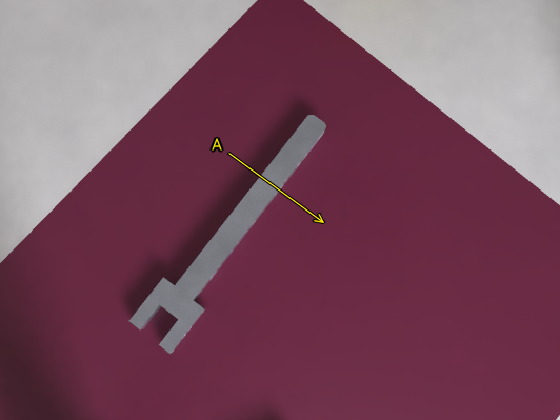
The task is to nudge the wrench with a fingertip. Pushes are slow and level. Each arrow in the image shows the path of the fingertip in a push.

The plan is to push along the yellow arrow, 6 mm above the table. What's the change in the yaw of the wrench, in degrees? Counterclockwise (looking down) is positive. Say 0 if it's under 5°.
-34
